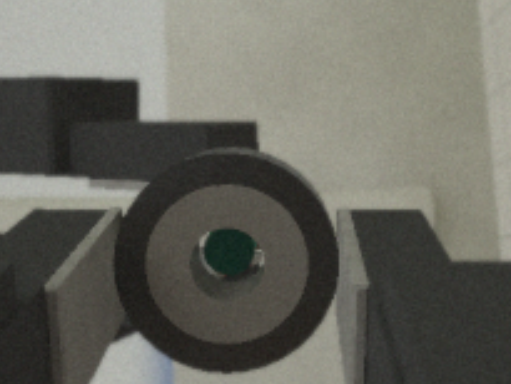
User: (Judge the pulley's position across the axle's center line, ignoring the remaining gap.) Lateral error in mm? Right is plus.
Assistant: 0.9 mm
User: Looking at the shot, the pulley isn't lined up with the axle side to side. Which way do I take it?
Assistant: Left
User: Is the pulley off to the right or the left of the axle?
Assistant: It's off to the right.
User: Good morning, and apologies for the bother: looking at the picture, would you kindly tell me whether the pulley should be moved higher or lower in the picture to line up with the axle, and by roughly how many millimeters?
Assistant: Lower, by 0.8 mm
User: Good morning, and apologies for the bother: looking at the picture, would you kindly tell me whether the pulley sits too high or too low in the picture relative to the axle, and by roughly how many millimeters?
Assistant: Too high, by 0.8 mm
